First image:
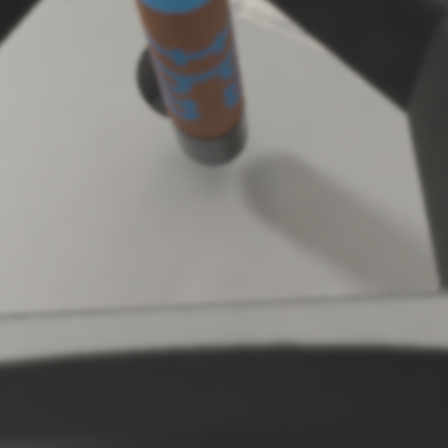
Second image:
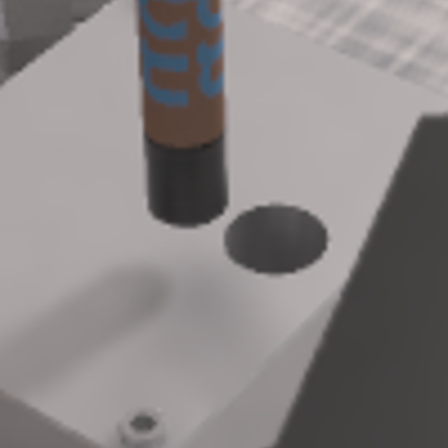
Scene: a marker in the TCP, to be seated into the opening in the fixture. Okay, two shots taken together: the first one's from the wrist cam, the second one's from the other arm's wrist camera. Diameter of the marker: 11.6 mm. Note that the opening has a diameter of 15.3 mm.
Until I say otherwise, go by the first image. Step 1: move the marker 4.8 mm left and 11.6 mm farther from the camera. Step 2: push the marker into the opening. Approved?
No. Swing the marker's top 4° right, pivoting on its leading end. Then make that move, and slide it straight in.
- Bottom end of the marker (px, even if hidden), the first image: (212, 130)
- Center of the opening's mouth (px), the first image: (181, 75)
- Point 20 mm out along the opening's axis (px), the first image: (179, 27)
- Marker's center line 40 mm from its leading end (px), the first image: (190, 33)
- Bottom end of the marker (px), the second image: (187, 208)
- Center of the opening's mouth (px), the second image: (275, 239)
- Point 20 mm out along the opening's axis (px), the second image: (273, 132)
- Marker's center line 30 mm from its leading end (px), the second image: (180, 29)
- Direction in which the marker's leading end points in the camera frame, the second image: [-0.03, 0.85, 0.53]
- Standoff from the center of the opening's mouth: 8.1 mm
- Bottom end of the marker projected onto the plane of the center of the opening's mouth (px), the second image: (190, 249)
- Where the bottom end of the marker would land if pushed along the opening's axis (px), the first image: (211, 146)
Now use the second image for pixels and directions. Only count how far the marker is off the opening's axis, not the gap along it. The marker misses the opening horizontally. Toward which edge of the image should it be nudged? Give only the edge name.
right
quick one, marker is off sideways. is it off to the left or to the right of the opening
to the left
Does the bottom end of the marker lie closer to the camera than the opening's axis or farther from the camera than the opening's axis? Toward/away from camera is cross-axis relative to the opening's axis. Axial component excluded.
Closer
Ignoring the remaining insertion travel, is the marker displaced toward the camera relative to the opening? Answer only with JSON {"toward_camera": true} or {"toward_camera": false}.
{"toward_camera": true}
